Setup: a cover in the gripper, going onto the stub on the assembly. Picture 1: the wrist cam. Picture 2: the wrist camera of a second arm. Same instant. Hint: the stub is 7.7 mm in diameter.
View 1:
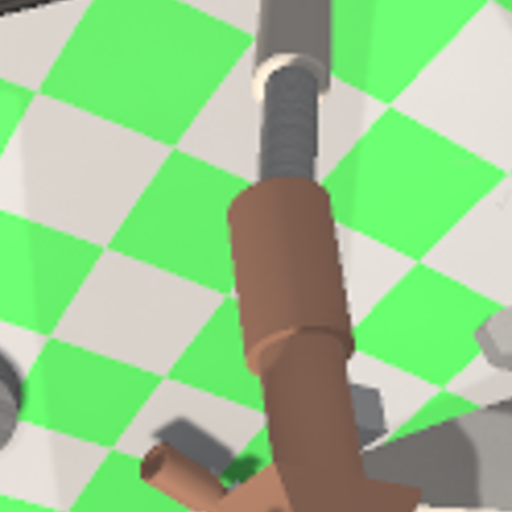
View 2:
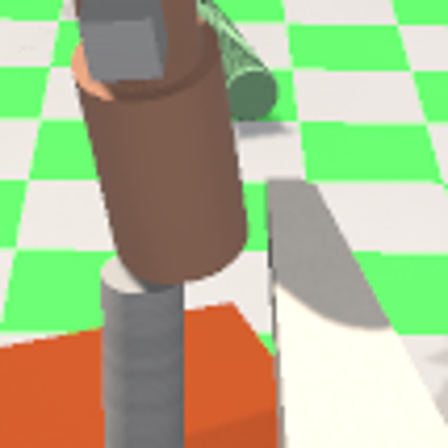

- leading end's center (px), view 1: (278,206)
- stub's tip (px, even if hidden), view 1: (285,226)
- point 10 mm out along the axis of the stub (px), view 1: (283,277)
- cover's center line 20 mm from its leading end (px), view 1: (298,342)
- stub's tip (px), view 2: (143,271)
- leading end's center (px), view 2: (182,237)
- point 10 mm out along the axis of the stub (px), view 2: (142,175)
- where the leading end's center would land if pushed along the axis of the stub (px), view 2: (182,254)
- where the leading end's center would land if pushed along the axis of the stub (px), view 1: (279,197)
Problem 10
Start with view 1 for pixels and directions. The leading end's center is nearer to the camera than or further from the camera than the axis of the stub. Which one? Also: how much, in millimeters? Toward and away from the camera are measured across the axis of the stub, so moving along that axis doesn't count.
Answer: 4.7 mm nearer
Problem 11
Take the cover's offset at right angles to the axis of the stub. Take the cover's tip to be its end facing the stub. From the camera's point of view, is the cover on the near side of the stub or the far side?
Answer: The near side.
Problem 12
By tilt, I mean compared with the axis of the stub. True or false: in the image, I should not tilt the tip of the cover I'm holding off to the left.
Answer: True
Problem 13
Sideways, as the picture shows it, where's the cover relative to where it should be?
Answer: Too far left
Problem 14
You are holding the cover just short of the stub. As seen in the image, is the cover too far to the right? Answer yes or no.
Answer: No
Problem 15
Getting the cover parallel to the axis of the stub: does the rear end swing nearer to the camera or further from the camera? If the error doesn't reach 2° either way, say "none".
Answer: nearer
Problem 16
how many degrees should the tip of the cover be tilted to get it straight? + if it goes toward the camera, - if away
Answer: -15°
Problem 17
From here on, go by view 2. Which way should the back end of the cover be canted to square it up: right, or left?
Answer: It should be canted right.
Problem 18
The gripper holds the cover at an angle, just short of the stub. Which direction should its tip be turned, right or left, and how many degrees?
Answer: Left, 9 degrees
